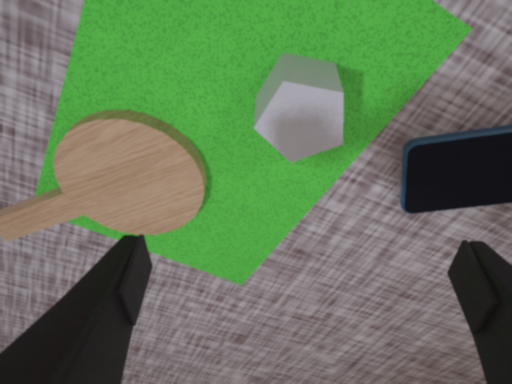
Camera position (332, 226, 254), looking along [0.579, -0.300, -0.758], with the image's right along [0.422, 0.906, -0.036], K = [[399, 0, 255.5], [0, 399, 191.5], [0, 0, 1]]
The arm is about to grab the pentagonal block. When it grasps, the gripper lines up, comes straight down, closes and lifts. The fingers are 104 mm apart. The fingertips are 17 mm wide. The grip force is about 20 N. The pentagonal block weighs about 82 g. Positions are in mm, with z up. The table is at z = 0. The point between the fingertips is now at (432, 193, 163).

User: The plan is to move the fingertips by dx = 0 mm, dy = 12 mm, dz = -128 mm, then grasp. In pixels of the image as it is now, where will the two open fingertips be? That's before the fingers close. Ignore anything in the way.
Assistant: (219, 77) and (400, 78)

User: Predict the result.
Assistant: It's held firmly, and lifts cleanly.

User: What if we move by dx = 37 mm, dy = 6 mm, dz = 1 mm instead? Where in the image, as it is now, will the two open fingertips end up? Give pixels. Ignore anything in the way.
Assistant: (214, 305) and (483, 312)

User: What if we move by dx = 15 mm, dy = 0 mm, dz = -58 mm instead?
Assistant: (196, 177) and (416, 180)

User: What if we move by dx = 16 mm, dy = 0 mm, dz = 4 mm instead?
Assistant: (171, 285) and (463, 292)

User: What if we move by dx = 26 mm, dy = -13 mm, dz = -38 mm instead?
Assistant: (178, 230) and (404, 234)

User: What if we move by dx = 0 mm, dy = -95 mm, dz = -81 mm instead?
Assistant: (45, 185) and (226, 187)
